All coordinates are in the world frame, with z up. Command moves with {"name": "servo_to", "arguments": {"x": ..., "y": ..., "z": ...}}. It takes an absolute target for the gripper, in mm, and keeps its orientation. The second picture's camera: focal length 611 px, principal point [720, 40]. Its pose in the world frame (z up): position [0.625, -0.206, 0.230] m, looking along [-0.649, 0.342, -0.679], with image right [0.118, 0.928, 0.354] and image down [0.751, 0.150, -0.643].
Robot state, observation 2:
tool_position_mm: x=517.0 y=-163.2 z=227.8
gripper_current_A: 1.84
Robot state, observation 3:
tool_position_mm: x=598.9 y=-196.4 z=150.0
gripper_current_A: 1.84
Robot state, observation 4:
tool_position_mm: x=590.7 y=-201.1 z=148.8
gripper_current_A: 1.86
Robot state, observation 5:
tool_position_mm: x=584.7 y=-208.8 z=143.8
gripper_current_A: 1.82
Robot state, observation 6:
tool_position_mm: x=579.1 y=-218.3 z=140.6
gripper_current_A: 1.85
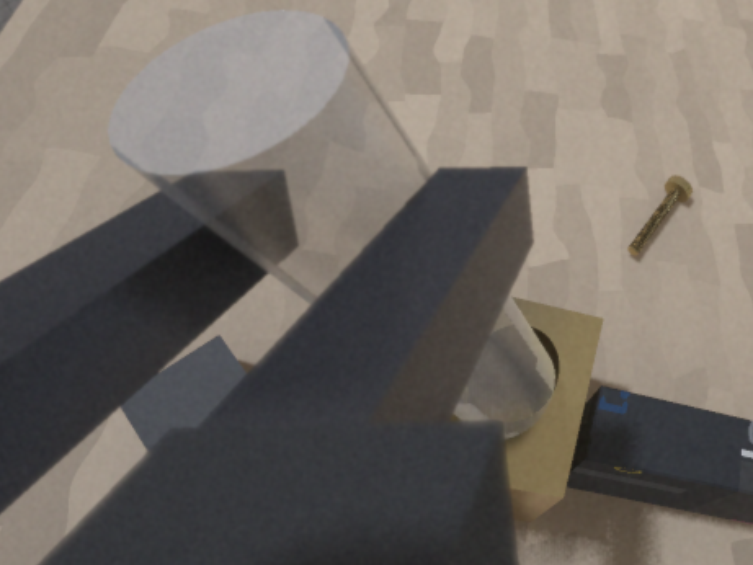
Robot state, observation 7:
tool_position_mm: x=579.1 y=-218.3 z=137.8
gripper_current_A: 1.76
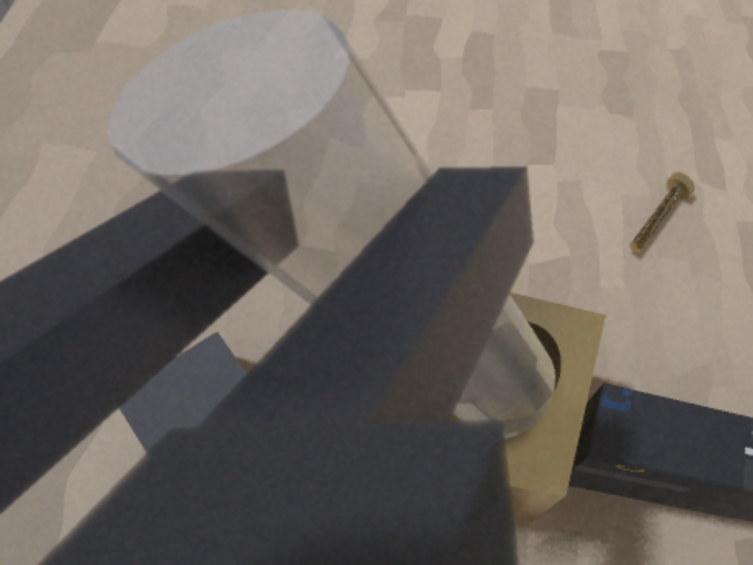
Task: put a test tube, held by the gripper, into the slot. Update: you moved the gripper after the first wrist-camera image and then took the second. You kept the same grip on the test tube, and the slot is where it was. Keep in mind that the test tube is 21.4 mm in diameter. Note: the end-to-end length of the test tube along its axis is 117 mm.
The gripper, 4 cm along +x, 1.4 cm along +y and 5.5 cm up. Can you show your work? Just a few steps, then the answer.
Now at x=579.1 y=-218.3 z=137.8
Move by x=40.0 y=14.0 z=55.0
x: 579.1 + 40.0 = 619.1
y: -218.3 + 14.0 = -204.3
z: 137.8 + 55.0 = 192.8
=> {"name": "servo_to", "arguments": {"x": 619.1, "y": -204.3, "z": 192.8}}

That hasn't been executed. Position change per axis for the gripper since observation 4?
x=-11.6 y=-17.2 z=-11.0

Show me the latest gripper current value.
1.76 A
